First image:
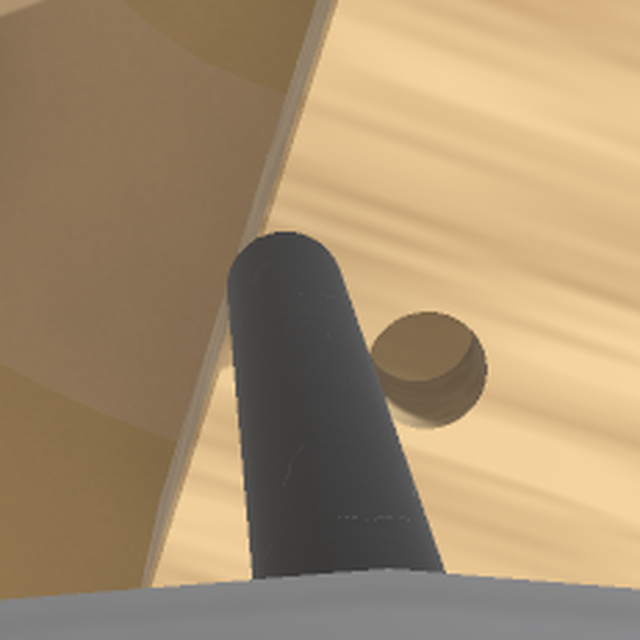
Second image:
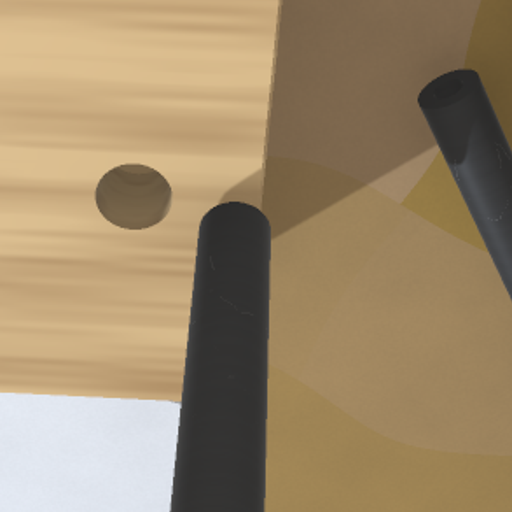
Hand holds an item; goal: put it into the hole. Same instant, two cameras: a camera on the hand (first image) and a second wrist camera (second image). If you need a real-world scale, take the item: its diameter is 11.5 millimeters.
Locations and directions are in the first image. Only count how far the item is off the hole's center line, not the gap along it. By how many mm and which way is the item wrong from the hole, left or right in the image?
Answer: 14 mm left
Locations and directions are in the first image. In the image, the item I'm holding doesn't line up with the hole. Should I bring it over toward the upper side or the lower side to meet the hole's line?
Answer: lower
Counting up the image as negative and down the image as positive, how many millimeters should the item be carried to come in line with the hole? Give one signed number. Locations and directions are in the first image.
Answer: +9 mm
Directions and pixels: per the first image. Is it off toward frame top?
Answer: Yes
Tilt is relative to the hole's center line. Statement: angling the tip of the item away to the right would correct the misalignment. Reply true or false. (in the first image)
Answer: true
